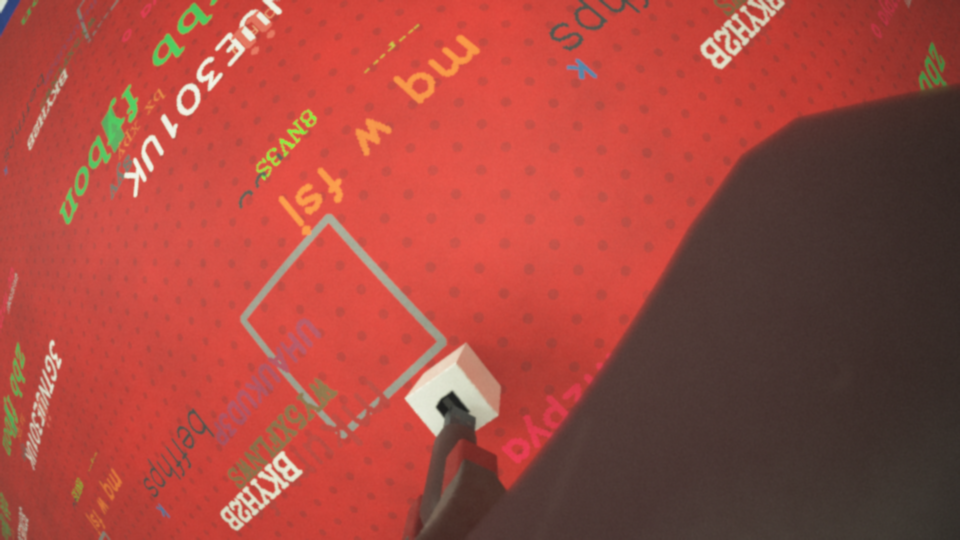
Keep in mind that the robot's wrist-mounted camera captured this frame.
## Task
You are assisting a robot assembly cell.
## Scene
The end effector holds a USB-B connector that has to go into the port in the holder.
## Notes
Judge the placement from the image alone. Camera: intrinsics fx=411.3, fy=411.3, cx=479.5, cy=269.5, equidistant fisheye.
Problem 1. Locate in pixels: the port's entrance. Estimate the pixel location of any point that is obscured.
(451, 407)
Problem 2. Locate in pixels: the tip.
(458, 419)
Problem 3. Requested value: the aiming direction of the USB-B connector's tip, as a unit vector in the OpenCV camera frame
[0.01, -0.15, 0.99]
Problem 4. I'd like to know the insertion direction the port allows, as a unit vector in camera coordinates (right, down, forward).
[0.07, -0.02, 1.00]
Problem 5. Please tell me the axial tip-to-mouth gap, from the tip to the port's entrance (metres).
0.002 m
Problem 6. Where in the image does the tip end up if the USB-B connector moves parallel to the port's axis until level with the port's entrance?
(458, 417)
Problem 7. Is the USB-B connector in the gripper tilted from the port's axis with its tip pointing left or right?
left
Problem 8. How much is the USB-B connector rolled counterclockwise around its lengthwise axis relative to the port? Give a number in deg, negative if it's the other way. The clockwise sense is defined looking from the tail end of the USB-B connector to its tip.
21
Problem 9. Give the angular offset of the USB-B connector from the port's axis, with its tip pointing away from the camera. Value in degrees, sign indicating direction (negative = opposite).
-6
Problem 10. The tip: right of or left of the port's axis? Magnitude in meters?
right, 0.003 m
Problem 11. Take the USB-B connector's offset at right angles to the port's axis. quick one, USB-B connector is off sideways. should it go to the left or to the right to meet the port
to the left
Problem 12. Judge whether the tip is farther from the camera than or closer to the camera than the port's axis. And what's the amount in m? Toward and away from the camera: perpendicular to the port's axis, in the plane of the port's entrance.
farther, 0.002 m
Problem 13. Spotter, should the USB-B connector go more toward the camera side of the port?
Yes
